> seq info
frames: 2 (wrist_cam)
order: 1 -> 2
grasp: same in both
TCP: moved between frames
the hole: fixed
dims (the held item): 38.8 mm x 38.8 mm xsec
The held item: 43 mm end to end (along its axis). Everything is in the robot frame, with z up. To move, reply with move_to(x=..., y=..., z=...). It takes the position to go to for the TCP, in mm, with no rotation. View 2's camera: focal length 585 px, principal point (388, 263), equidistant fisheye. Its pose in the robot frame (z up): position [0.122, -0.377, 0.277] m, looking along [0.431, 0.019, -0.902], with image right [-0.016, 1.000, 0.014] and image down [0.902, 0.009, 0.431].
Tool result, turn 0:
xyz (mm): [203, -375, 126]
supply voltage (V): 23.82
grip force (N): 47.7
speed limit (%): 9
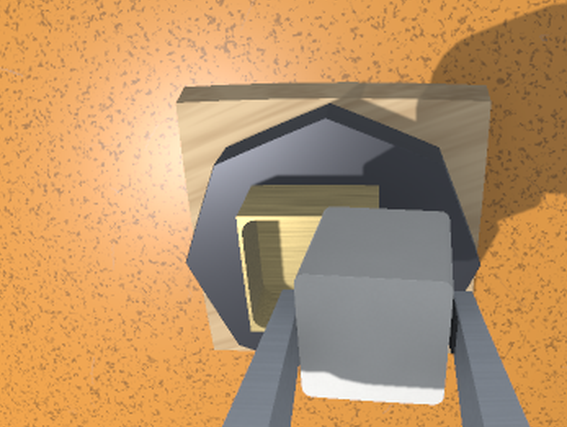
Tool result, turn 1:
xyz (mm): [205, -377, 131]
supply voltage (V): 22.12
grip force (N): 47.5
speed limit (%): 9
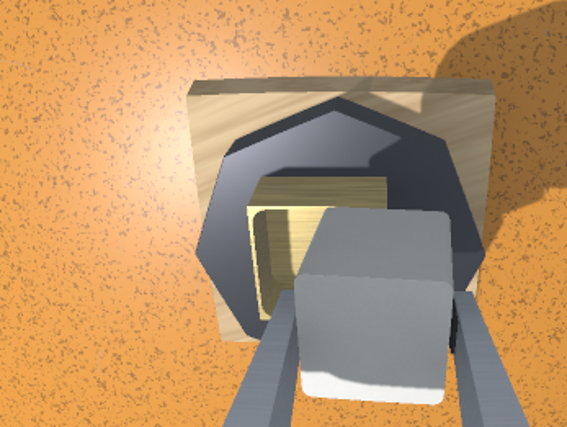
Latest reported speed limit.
9%

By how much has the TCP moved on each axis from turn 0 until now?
[2, -2, 5]

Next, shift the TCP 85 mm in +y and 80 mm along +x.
move_to(x=285, y=-292, z=131)

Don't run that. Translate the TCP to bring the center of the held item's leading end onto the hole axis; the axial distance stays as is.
move_to(x=212, y=-399, z=130)
